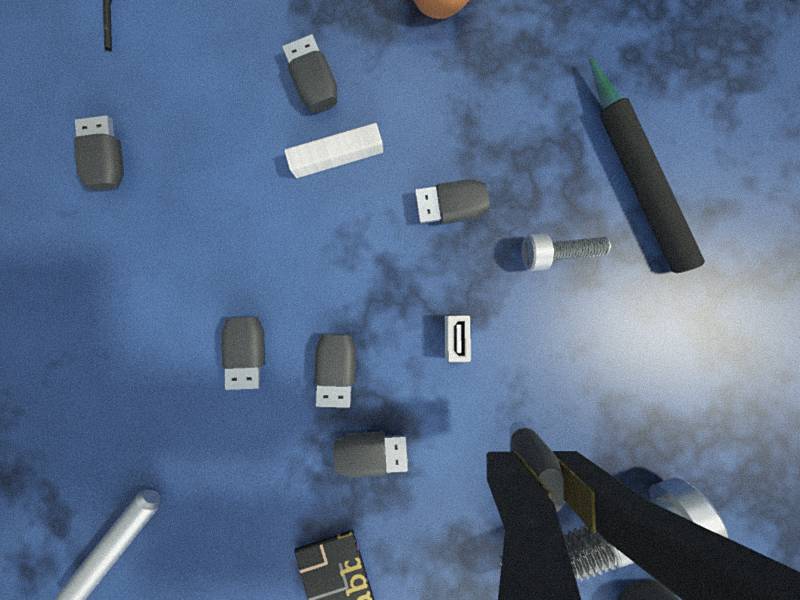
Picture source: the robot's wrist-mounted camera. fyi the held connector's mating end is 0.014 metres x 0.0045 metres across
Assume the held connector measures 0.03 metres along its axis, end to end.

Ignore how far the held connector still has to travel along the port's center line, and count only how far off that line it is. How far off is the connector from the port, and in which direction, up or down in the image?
35 mm down
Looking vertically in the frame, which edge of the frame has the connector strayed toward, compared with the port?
The bottom edge
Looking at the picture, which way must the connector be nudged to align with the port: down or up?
Up
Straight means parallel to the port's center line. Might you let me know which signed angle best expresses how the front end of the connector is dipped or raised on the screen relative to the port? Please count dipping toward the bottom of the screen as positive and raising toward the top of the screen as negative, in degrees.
-5°
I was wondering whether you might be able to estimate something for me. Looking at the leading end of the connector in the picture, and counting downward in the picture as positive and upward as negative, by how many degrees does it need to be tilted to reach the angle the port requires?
+5°
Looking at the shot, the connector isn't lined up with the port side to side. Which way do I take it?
Left
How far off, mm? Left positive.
-17 mm
